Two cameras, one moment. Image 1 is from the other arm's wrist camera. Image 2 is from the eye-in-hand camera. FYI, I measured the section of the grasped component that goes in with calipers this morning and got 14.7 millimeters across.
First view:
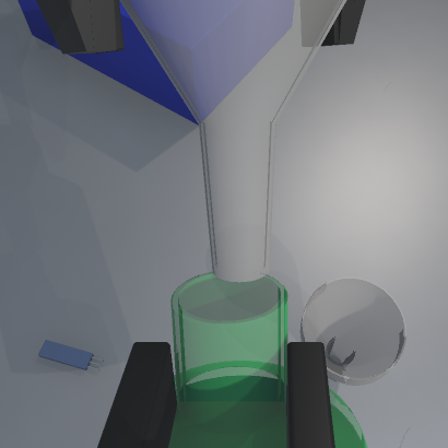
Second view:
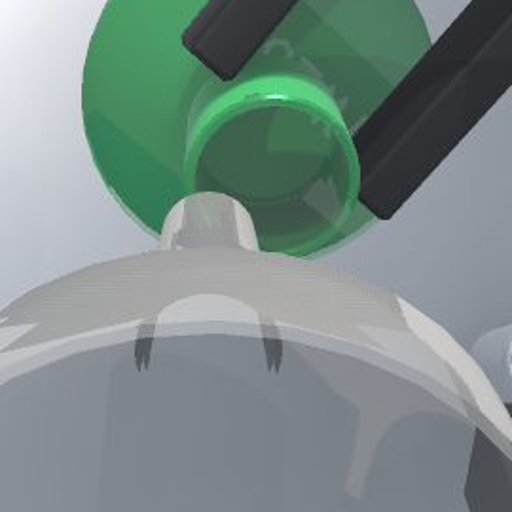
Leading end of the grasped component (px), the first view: (241, 269)
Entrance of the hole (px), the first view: (229, 293)
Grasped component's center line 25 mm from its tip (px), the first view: (238, 150)
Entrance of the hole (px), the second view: (272, 183)
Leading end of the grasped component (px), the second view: (208, 235)
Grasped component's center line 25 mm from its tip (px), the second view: (208, 328)
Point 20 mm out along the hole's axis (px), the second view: (282, 247)
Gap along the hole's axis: 0.2 mm
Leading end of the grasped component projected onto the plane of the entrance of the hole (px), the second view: (208, 235)
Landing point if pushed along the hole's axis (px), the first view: (241, 269)
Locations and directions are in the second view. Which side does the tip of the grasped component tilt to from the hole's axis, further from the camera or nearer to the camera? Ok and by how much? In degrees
0 deg
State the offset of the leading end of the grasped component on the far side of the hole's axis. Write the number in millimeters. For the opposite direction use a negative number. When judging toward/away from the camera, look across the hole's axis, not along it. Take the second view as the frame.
+6.1
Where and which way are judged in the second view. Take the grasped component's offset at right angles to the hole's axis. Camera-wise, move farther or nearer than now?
Nearer
